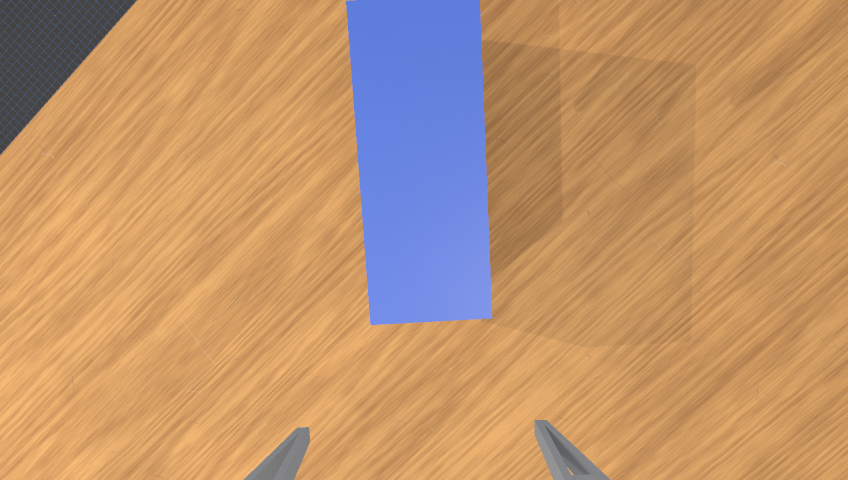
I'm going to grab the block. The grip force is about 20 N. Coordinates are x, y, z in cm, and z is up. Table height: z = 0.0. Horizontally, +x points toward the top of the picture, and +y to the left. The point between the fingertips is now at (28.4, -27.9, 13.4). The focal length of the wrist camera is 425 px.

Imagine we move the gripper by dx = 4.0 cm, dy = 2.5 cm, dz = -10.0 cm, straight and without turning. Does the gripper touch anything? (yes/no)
yes

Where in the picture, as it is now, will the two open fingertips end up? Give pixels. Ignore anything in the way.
(311, 244) and (436, 240)

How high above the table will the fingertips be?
3.4 cm

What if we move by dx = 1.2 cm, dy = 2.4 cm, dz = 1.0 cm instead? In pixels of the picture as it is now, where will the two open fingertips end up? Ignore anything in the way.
(205, 412) and (453, 404)

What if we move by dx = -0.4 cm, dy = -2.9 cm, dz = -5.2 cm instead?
(416, 368) and (572, 363)

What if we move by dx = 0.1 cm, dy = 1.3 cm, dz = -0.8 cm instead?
(273, 414) and (483, 407)

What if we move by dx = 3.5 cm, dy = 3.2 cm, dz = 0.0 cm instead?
(187, 312) and (420, 304)

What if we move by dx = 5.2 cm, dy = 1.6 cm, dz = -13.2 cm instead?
(340, 215) and (449, 212)
